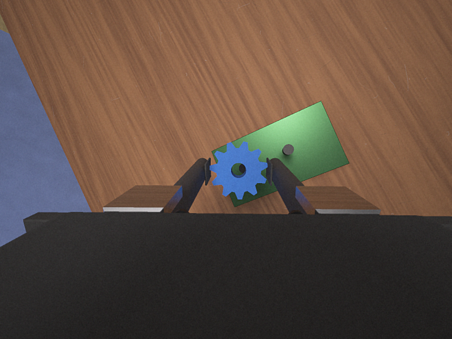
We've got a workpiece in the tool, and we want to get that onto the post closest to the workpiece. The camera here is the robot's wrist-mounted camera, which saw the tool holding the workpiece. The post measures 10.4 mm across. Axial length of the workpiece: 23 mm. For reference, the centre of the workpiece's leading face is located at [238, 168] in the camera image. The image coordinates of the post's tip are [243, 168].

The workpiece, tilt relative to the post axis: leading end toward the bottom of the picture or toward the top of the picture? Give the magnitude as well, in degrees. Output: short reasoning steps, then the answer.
Leading end at [238, 168]
20 mm back along its center line: [238, 170]
If it were straight, that would be at [234, 169]
The difference has a component of 0.4 px toward the bottom of the picture
At about 1.26 px/mm, that's 0.4 / 1.26 = 0.3 mm
Its rear end leans asin(0.3 / 20) = 1° that way, so its leading end points toward the top of the picture
=> 1° up
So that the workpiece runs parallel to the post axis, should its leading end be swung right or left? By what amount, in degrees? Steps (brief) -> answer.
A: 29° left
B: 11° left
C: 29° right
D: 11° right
Leading end at [238, 168]
20 mm back along its center line: [238, 170]
If it were straight, that would be at [234, 169]
The difference has a component of 4.5 px right
At about 1.23 px/mm, that's 4.5 / 1.23 = 3.7 mm
Its rear end leans asin(3.7 / 20) = 11° that way, so its leading end points left
=> D
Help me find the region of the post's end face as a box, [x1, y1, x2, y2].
[238, 163, 248, 173]
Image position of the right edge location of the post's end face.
[248, 168]
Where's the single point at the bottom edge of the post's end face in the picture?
[243, 173]
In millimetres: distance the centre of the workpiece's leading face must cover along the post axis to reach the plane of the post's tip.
Hard to tell when looking along the axis: probably 20 to 42 mm. A look from the side would settle it.
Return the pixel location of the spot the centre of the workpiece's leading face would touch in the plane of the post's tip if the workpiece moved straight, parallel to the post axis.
[243, 167]
